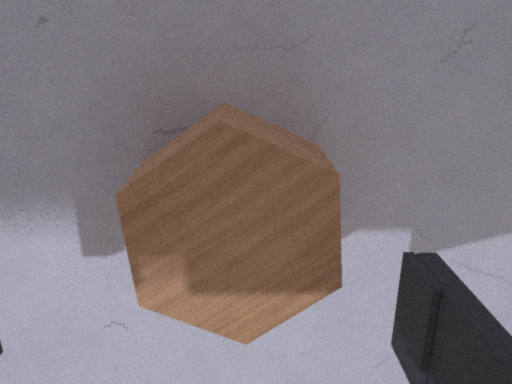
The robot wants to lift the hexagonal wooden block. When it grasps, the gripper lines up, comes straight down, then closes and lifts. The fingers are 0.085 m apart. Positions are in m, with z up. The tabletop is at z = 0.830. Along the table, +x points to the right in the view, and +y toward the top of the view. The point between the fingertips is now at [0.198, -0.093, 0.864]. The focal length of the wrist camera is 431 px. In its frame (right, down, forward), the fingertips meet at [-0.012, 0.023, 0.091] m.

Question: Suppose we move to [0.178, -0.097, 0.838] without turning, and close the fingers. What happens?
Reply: A finger hits the hexagonal wooden block on the way in.
